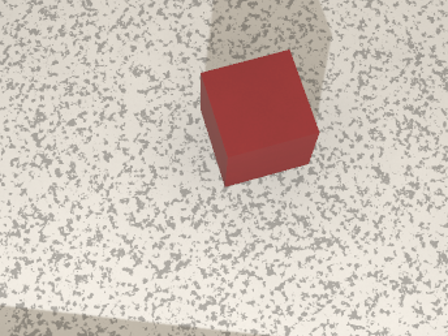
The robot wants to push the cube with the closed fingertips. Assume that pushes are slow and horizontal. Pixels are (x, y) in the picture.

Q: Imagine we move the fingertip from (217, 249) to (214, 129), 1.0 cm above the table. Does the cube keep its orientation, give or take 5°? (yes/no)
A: no

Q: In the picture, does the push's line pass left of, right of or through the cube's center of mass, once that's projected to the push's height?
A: Left of it

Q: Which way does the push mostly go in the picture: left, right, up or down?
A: up
